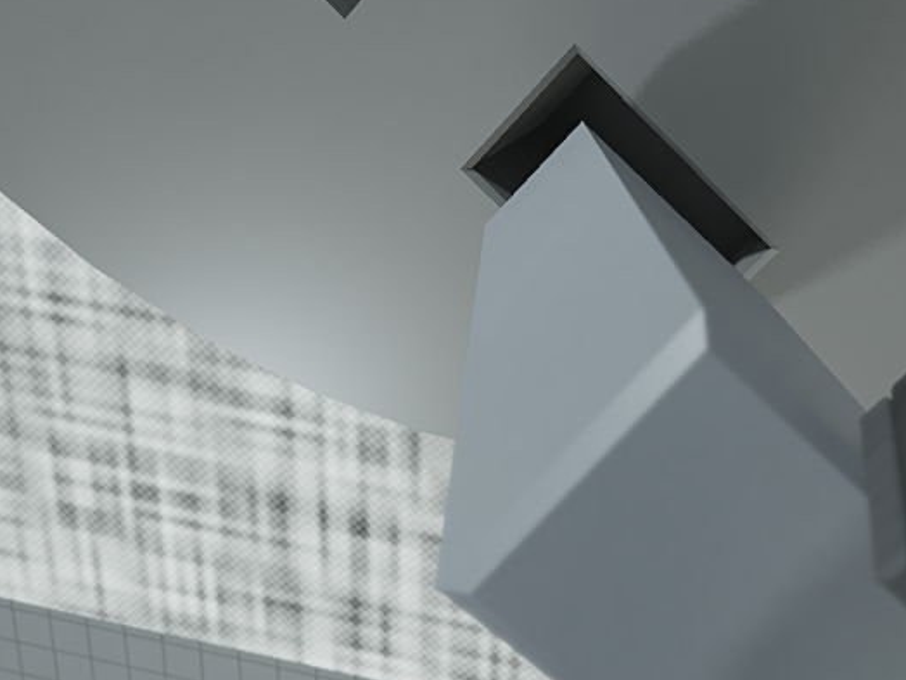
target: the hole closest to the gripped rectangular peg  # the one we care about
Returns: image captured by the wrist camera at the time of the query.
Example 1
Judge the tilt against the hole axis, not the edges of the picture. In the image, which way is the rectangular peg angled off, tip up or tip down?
Tip down
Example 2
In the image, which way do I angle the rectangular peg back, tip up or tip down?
Tip up
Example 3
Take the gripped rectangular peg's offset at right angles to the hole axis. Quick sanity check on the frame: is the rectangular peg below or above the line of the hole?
Below
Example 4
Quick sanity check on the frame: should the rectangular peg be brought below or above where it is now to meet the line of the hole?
Above
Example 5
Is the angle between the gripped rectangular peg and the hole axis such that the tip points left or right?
left
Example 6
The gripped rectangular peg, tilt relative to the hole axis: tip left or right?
left
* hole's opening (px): (619, 209)
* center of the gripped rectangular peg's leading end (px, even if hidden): (626, 259)
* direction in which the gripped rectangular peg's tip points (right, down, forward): [-0.18, -0.27, 0.95]
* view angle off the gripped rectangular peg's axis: 10°
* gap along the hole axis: 13.3 mm
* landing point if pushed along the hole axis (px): (646, 235)
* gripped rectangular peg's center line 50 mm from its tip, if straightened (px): (520, 383)
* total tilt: 18°
